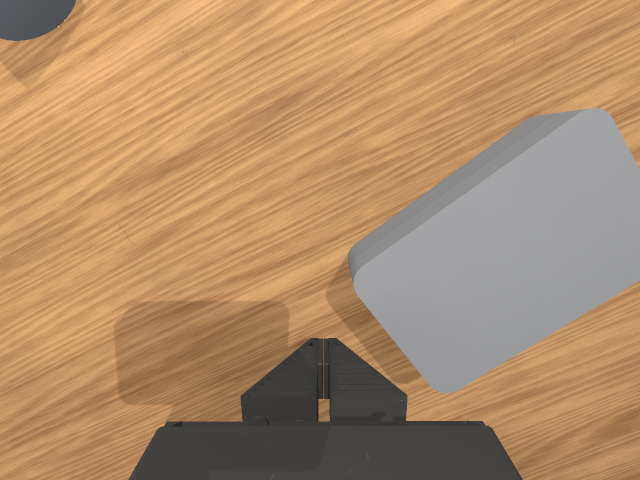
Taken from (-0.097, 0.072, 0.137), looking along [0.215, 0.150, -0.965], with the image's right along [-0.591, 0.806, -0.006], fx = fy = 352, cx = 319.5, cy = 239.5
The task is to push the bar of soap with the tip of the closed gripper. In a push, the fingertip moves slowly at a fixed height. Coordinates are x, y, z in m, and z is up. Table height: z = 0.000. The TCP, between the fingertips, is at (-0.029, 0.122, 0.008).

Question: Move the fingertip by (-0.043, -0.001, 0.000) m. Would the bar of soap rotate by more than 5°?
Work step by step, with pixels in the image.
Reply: The push goes from (323, 354) to (387, 275).
In the image, it goes mostly up.
The center of mass is at (492, 254). Projected to the push's height, it's at (485, 249).
The push's line passes left of the center of mass.
Pushing up, left of the center of mass, turns it clockwise.
Answer: Yes.
